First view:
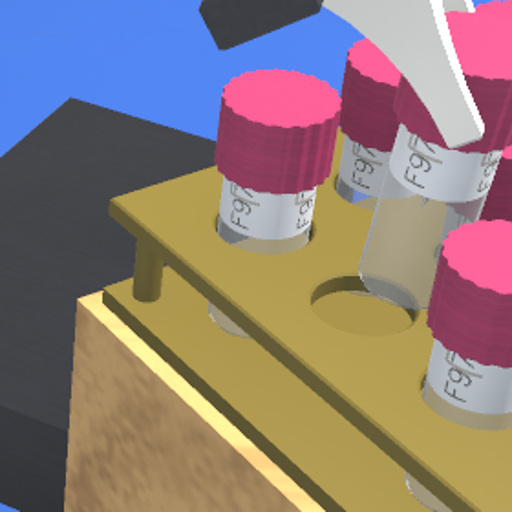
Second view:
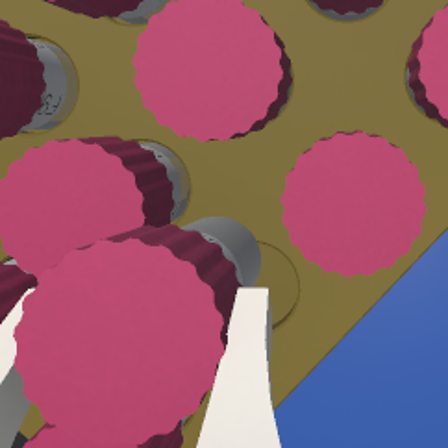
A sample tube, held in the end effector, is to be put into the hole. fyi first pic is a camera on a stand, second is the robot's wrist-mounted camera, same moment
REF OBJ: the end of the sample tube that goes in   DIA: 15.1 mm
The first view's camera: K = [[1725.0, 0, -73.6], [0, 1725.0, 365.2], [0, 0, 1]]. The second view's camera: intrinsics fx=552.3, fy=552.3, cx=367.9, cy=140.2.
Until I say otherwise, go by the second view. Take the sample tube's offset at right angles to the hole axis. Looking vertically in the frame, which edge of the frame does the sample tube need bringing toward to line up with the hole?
The bottom edge
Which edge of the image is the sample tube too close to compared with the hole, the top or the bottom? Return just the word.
top
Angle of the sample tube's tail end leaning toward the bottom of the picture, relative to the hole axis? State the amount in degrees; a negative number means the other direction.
-5
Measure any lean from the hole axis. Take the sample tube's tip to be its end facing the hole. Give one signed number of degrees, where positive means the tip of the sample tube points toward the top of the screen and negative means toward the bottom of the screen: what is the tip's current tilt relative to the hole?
-5
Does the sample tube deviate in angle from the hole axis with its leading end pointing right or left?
left
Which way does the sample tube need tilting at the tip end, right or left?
Right
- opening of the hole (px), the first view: [363, 303]
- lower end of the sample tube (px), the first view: [404, 282]
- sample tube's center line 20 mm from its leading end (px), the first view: [437, 178]
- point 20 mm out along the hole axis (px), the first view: [384, 195]
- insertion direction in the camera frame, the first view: [0.00, 0.79, 0.62]
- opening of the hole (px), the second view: [250, 289]
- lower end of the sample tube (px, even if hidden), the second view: [217, 260]
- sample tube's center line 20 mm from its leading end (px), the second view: [186, 286]
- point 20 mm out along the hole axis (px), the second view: [225, 334]
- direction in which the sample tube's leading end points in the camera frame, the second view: [-0.07, 0.04, 1.00]
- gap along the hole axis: 1.6 mm
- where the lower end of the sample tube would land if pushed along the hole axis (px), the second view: [219, 258]
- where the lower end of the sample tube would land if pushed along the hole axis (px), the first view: [402, 290]
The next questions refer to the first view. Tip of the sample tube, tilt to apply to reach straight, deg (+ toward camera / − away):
2°
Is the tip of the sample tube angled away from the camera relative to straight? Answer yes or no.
yes
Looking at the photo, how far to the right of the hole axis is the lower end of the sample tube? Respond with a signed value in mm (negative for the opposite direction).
5.5
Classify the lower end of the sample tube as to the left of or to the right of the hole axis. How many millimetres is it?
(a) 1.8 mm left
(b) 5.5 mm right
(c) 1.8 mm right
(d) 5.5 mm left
b
